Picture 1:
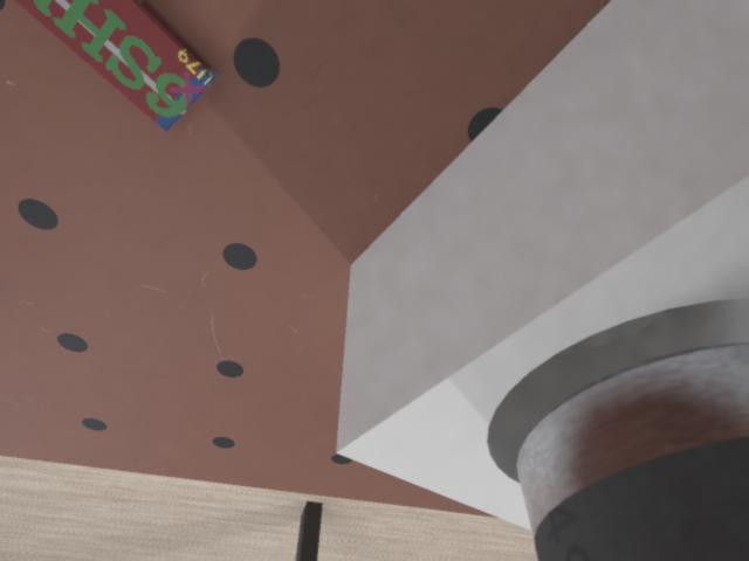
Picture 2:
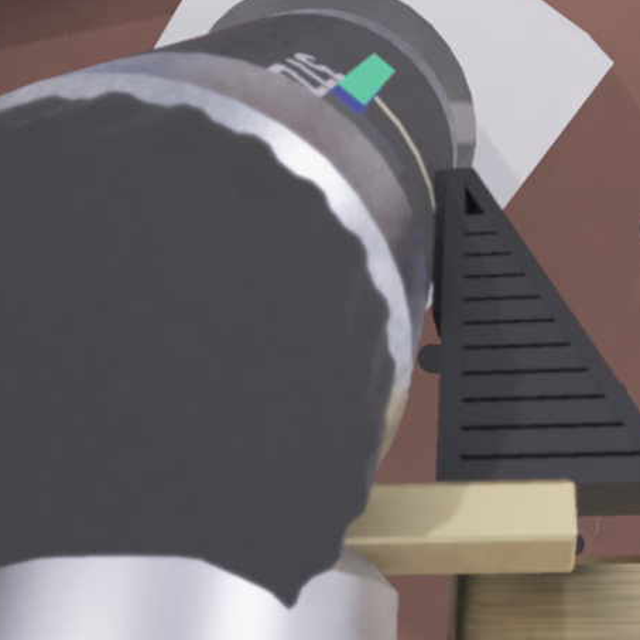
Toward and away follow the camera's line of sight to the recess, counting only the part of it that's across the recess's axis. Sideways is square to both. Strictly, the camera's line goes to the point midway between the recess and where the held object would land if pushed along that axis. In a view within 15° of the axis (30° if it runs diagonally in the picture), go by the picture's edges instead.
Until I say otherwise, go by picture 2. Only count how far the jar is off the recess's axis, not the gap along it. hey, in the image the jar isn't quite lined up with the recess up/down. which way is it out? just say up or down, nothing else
down
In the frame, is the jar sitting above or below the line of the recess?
Below
